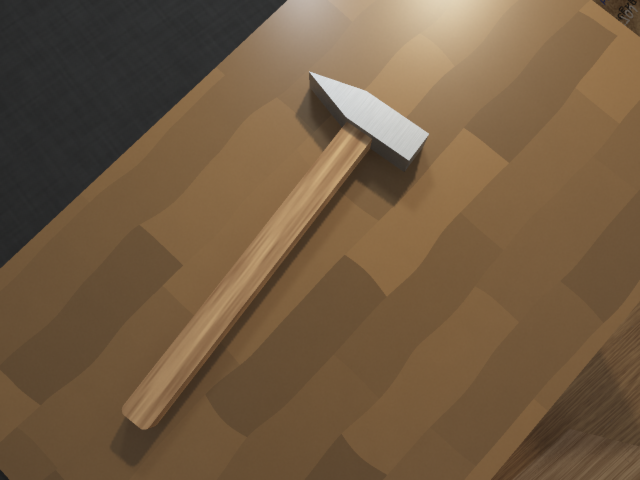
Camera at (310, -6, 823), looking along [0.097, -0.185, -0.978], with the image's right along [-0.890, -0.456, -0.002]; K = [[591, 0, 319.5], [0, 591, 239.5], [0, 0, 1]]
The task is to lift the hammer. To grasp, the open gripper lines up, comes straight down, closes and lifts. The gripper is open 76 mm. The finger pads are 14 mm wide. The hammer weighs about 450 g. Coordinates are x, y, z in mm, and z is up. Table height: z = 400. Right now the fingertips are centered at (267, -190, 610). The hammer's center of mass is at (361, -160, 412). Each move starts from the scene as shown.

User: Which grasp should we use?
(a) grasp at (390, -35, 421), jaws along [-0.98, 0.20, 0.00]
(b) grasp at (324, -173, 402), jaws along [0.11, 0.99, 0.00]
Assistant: (b)

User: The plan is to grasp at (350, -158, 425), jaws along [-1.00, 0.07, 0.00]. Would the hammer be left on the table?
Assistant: Yes.

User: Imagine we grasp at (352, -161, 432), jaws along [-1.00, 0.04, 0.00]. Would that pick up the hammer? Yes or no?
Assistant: No
